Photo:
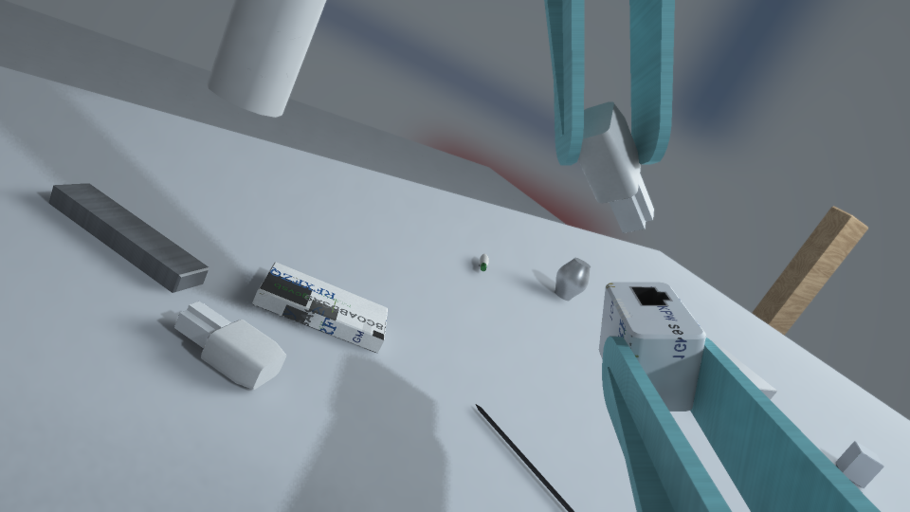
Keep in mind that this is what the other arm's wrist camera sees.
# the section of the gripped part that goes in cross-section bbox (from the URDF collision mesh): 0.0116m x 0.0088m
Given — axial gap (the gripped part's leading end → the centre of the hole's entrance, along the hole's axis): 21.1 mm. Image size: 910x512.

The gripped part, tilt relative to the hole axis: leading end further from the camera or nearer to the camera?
Further
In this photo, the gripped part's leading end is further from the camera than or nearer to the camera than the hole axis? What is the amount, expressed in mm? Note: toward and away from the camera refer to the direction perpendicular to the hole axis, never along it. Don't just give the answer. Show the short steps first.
Leading end at [635, 218], hole at [648, 296]
Gap along the axis ≈ 21.1 mm
Pushed straight in, it lands at [627, 281]
Its miss has a component of 11.7 px further from the camera
Scale that way ≈ 1.33 px/mm
Offset = 11.7 / 1.33 = 8.8 mm
Final answer: 8.8 mm further
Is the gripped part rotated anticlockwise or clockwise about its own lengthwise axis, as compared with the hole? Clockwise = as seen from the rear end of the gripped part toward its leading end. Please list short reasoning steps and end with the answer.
Across its leading end, its midline runs from [621, 221] to [650, 215]
Matched to the hole, that would run from [621, 224] to [649, 212]
So it's rolled about 21° clockwise
Final answer: Clockwise
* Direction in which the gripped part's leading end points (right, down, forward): [0.48, 0.68, 0.55]
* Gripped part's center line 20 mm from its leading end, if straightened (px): [643, 153]
